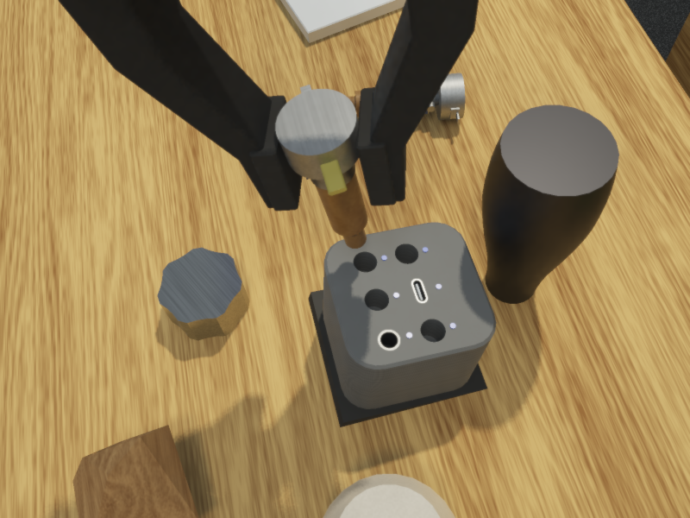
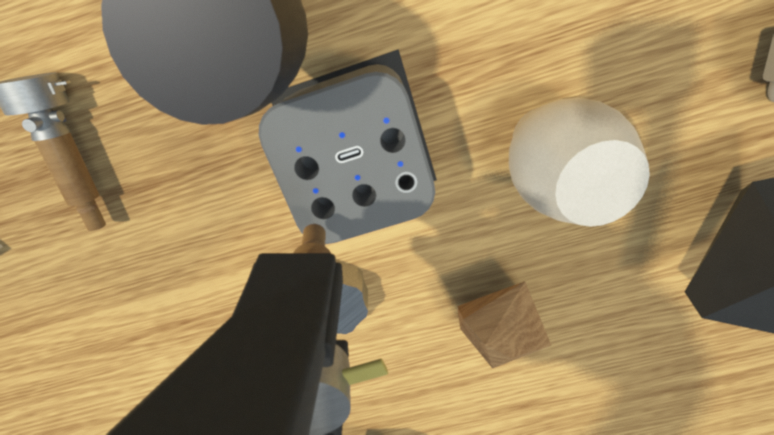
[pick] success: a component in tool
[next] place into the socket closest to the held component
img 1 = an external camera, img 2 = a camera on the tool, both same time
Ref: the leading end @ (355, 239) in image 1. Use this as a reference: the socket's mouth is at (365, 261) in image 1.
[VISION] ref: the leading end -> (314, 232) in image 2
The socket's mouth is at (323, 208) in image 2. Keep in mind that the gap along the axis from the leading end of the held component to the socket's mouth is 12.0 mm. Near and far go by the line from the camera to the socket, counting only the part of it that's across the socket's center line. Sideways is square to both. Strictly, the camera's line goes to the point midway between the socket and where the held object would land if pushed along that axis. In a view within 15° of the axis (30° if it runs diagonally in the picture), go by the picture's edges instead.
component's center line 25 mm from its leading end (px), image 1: (343, 202)
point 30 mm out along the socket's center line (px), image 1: (371, 215)
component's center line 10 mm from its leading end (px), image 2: (313, 250)
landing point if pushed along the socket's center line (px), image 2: (319, 218)
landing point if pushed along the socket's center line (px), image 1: (354, 257)
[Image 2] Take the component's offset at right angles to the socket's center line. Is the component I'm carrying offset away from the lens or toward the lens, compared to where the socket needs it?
It's offset away from the lens.
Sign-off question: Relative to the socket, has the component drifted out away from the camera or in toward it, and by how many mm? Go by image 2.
Out away from the camera, 4 mm
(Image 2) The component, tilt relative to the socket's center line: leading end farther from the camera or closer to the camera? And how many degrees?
10° closer
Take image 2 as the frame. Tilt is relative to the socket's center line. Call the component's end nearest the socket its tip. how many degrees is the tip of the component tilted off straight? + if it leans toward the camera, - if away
+10°
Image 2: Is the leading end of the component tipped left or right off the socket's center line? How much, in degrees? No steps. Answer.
8° left
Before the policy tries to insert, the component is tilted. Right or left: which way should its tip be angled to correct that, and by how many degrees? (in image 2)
Right, 8 degrees
